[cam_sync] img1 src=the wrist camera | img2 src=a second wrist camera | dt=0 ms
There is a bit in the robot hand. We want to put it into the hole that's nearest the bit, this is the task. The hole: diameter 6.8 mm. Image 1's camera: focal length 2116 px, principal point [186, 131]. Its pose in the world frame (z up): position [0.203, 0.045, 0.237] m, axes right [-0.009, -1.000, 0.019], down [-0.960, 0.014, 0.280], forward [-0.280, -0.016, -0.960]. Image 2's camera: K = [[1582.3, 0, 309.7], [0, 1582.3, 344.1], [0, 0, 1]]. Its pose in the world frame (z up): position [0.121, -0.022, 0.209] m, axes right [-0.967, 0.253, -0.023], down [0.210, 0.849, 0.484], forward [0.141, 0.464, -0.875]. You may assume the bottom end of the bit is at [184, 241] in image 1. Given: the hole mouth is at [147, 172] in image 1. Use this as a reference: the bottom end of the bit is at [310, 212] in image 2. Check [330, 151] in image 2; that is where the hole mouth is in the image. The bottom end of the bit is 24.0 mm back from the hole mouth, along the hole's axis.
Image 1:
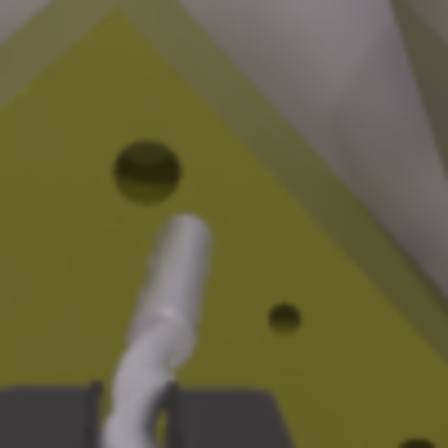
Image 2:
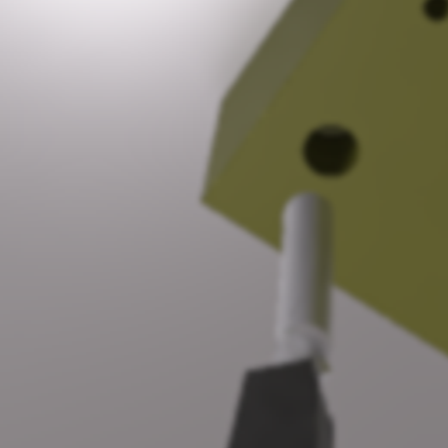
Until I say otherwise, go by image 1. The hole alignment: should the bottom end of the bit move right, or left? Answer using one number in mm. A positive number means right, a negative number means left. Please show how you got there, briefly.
Leading end at [184, 241], hole at [147, 172]
Gap along the axis ≈ 24.0 mm
Pushed straight in, it lands at [180, 161]
Its miss has a component of 33.3 px right
Scale that way ≈ 10.03 px/mm
Offset = 33.3 / 10.03 = 3.3 mm
Answer: -3.3
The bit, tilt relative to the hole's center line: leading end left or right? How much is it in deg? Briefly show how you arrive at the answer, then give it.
Leading end at [184, 241]
30 mm back along its center line: [155, 363]
If it were straight, that would be at [191, 372]
The difference has a component of 36.1 px left
At about 13.31 px/mm, that's 36.1 / 13.31 = 2.7 mm
Its tail end leans asin(2.7 / 30) = 5° that way, so its leading end points right
Answer: Right, 5°
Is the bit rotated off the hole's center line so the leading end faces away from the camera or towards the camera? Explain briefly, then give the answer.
If it were straight, the bit would be seen about 19° from end-on
It's seen about 18° from end-on
Its tail end leans 19 - 18 = 1° towards the camera, so its leading end points away from the camera
Answer: Away
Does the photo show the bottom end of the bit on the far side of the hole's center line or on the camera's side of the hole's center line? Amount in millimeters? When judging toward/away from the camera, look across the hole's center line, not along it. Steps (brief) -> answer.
Image 1: leading end at [184, 241], hole at [147, 172]
Image 2: leading end at [310, 212], hole at [330, 151]
Let g be the gap along the axis, d the offset away from image 1's camera, and s the offset to the right in image 1
s ≈ 3.3 mm
In image 1 it looks 6.1 mm out along the axis: 0.3 g + 0.95 d - 0.03 s = 6.1
In image 2 it looks 6.3 mm out along the axis: 0.37 g - 0.27 d - 0.89 s = 6.3
Solving: g = 24.2 mm, d = -1.1 mm
Answer: Camera's side, 1.1 mm
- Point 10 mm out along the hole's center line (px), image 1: [147, 204]
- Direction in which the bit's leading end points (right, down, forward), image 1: [0.07, -0.26, 0.96]
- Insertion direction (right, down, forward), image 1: [-0.02, -0.28, 0.96]
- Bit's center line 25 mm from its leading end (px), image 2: [303, 349]
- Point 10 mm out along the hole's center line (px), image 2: [329, 185]
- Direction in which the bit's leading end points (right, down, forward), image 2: [0.02, -0.56, 0.83]
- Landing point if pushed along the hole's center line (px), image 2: [314, 127]
